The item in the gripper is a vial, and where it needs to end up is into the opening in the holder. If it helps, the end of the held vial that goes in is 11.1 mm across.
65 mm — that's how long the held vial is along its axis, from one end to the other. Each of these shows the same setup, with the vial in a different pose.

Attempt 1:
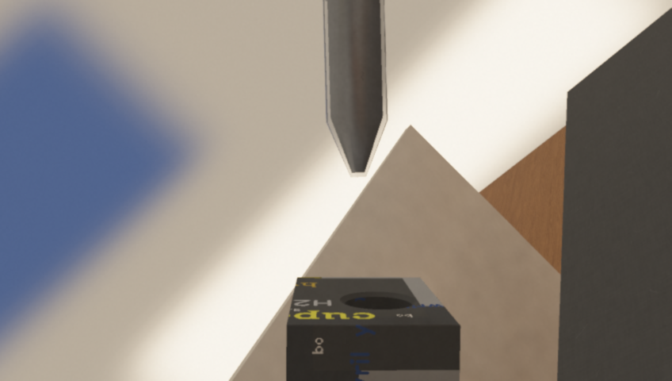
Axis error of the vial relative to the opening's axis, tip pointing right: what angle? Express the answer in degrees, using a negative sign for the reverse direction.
2
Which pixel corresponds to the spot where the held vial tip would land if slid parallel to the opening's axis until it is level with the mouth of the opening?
x=357, y=295

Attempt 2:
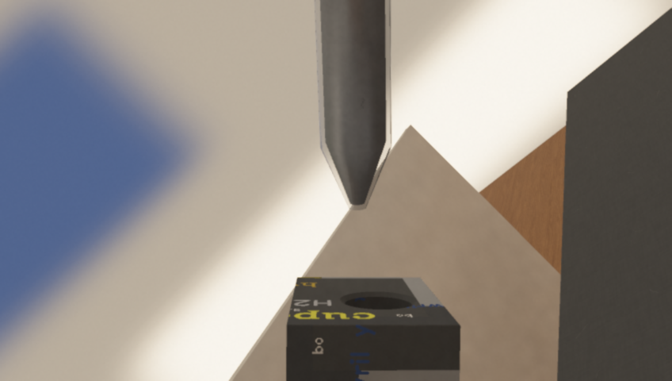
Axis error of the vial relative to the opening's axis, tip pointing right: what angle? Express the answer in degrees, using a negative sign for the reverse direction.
2
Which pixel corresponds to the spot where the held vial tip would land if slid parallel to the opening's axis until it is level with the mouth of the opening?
x=356, y=313

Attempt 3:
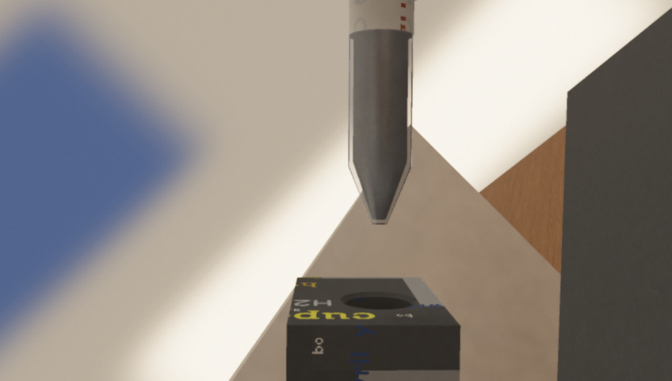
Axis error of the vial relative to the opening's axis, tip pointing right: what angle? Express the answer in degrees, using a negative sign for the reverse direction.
0
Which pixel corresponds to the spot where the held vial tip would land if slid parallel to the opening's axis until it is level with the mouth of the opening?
x=378, y=300

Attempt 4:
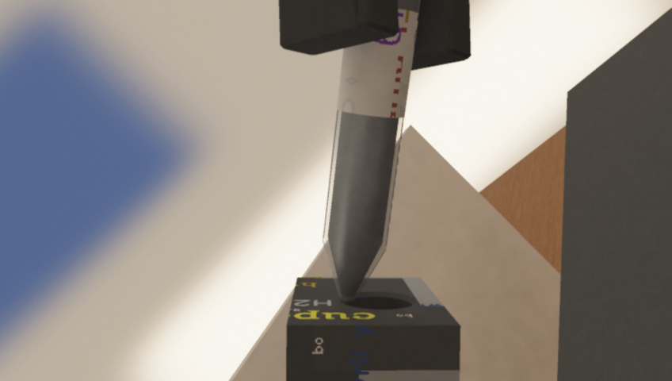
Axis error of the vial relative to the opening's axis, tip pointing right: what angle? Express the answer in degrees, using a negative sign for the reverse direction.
-6
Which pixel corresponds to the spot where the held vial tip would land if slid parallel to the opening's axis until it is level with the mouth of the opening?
x=347, y=300

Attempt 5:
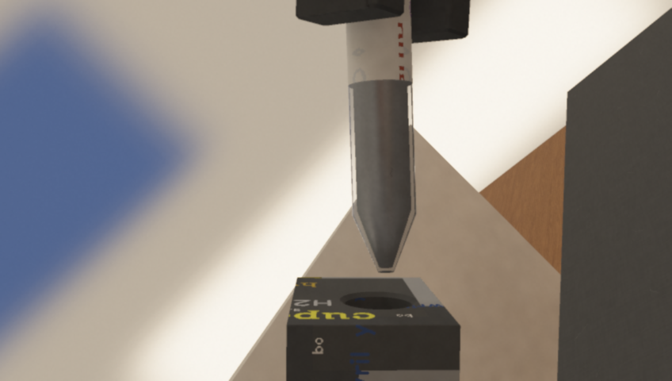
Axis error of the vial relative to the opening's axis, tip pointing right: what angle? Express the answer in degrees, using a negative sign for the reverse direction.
2
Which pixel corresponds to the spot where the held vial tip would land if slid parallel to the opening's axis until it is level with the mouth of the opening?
x=385, y=301

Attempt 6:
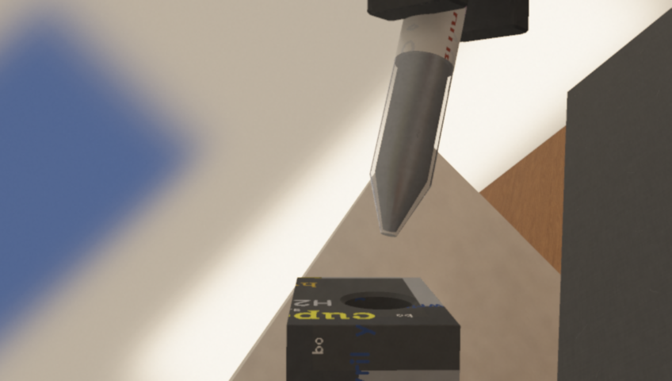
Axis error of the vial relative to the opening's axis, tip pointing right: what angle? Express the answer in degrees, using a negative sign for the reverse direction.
-11
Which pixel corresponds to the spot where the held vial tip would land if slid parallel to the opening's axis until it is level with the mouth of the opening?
x=387, y=301

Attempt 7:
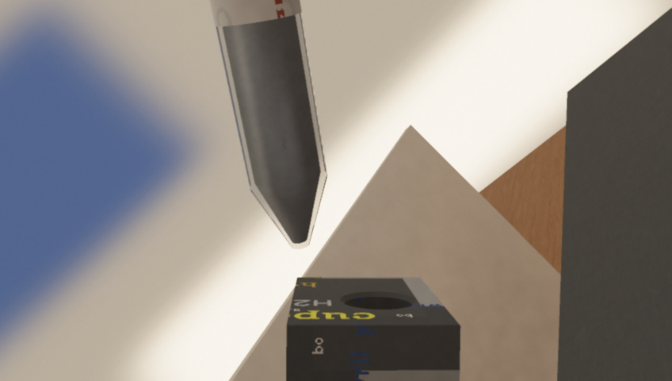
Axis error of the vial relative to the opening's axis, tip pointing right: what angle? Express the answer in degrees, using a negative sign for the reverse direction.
8
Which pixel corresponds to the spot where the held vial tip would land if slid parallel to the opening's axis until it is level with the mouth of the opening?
x=300, y=325

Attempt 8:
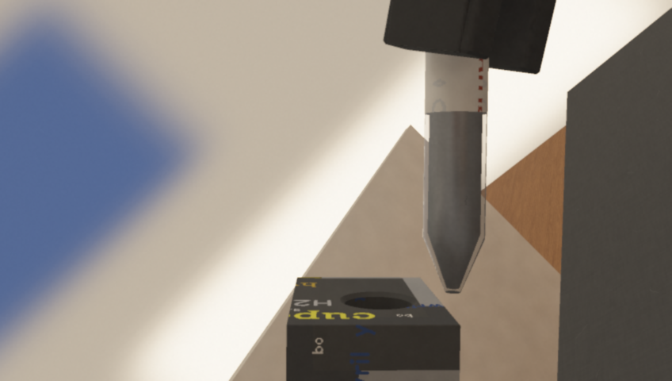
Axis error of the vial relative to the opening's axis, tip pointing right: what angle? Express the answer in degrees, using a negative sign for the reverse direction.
0
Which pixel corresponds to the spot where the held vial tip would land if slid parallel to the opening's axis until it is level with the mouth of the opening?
x=452, y=295
